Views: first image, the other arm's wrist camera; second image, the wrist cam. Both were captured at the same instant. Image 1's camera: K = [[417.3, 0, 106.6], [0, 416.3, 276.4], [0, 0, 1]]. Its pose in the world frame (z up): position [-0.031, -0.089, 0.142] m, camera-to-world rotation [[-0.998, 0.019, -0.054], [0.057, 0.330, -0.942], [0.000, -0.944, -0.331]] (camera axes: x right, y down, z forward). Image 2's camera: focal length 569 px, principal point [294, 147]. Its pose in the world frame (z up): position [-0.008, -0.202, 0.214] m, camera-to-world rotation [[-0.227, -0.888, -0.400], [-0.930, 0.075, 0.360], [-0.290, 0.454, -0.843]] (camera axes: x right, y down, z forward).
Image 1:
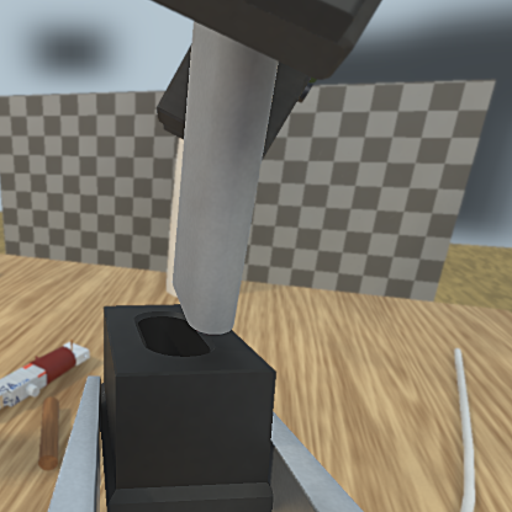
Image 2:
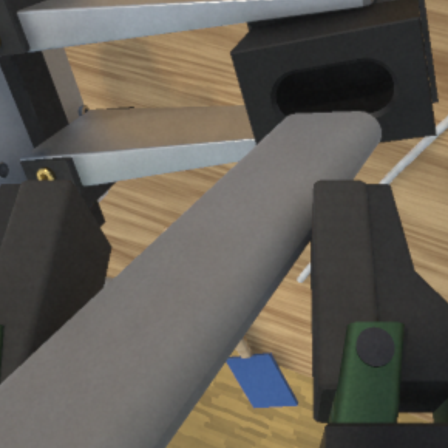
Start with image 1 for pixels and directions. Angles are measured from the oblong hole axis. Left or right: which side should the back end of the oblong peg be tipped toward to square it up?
Left
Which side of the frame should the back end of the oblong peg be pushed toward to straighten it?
Left
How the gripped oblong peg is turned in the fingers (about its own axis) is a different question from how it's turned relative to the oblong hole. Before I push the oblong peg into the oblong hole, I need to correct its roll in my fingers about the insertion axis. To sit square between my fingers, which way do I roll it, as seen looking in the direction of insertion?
Clockwise
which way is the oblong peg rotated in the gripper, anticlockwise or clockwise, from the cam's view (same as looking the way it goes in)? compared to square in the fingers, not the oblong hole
anticlockwise
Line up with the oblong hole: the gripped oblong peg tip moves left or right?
left
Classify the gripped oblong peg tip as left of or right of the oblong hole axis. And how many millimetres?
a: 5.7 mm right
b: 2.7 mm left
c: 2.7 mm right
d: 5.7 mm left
a
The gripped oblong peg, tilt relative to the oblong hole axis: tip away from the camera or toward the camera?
away
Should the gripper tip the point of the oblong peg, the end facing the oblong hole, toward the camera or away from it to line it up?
Toward the camera
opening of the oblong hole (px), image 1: [171, 330]
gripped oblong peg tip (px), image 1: [199, 306]
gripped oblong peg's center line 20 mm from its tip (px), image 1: [211, 213]
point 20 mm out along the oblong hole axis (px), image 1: [173, 234]
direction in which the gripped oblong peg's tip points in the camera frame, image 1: [0.00, 0.88, 0.47]
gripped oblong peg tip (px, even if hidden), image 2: [331, 129]
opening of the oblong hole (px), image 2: [333, 94]
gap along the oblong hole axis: 5.3 mm
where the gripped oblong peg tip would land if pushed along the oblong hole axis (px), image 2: [334, 119]
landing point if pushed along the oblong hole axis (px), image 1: [198, 331]
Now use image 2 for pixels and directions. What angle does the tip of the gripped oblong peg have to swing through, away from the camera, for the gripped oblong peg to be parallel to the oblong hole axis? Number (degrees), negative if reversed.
6
